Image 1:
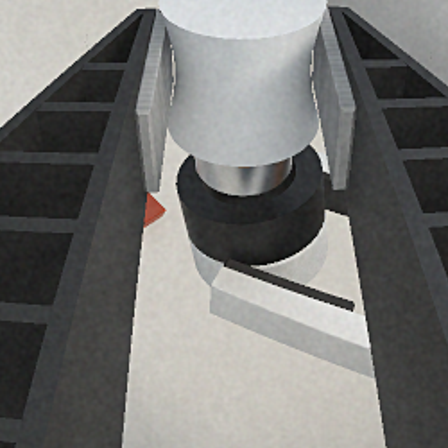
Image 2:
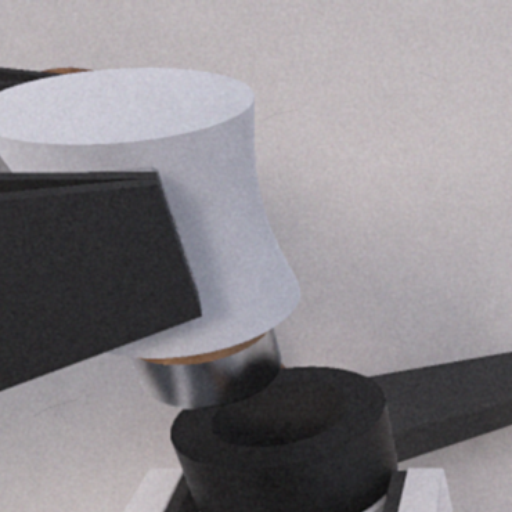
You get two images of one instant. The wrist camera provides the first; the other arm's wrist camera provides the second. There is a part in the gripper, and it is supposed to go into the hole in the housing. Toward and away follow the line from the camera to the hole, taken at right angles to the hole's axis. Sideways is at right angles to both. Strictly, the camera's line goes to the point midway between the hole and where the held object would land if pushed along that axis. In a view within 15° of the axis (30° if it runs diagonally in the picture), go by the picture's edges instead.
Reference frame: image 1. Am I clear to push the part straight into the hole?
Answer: Not yet. Swing the part's back end 6.7° left, pivoting on its tip. Shift the part 0.8 mm right and 7.0 mm to the far side. Then slide it straight in.
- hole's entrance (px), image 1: [248, 172]
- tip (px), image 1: [243, 165]
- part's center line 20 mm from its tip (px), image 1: [243, 76]
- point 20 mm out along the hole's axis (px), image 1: [236, 92]
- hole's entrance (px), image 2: [281, 412]
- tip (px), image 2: [214, 372]
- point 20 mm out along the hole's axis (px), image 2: [243, 280]
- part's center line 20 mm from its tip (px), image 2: [166, 233]
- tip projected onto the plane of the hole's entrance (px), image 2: [230, 421]
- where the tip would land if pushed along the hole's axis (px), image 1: [248, 195]
